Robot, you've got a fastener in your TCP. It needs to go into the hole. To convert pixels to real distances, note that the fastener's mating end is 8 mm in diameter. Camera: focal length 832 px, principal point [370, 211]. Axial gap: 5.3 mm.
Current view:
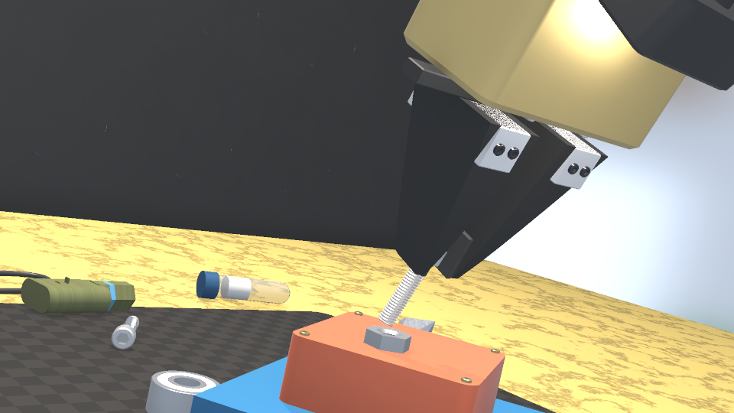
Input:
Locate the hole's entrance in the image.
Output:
[389, 332]
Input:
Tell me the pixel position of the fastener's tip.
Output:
[385, 321]
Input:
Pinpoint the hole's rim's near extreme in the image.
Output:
[388, 334]
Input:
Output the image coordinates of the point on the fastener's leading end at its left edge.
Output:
[377, 316]
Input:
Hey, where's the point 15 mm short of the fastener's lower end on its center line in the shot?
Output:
[403, 293]
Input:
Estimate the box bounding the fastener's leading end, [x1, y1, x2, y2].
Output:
[377, 316, 392, 326]
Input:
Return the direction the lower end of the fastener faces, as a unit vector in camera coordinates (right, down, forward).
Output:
[-0.53, 0.84, 0.10]
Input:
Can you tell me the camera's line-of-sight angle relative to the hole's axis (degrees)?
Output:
79
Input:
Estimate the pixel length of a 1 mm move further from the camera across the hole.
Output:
0.5
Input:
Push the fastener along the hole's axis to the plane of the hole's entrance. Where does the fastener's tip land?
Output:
[382, 333]
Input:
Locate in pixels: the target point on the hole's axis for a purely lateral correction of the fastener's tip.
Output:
[391, 320]
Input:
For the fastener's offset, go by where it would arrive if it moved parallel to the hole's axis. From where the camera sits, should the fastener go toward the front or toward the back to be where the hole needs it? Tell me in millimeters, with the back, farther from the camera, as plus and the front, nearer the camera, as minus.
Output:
+5.5 mm
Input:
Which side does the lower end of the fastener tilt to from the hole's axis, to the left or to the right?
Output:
left
